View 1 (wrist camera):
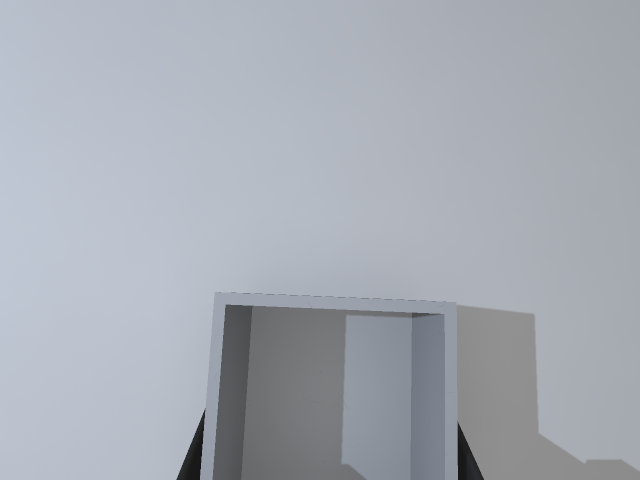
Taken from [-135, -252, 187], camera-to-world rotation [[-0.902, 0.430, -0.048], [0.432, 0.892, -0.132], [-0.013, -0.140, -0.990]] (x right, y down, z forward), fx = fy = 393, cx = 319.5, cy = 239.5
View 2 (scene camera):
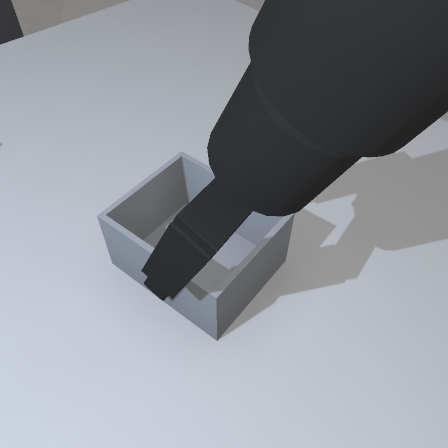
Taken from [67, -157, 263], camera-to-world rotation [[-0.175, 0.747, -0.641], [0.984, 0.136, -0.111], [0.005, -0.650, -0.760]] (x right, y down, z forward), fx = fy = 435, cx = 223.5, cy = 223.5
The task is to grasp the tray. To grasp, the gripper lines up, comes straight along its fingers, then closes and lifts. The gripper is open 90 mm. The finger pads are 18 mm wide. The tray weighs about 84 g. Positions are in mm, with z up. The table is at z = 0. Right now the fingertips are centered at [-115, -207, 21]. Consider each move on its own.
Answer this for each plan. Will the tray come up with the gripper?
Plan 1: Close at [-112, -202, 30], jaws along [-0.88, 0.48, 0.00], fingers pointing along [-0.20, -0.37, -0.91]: Yes.
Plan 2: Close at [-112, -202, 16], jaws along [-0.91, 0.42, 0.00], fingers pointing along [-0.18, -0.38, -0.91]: Yes.
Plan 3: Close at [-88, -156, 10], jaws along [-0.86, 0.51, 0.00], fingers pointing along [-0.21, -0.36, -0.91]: No.
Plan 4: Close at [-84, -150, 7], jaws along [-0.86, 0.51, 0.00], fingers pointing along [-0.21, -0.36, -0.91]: No.
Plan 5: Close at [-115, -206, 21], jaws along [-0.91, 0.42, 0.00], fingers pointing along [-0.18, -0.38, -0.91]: Yes.
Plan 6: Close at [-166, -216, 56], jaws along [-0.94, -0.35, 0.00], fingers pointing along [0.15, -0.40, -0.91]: No.
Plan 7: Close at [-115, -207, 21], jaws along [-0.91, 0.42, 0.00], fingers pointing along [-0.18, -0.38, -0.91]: Yes.
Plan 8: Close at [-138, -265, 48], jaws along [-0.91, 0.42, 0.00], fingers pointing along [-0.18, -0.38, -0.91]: No.
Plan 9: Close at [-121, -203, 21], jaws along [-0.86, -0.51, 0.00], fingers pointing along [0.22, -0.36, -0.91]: No.
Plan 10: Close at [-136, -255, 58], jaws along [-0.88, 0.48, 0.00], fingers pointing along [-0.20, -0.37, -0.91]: No.
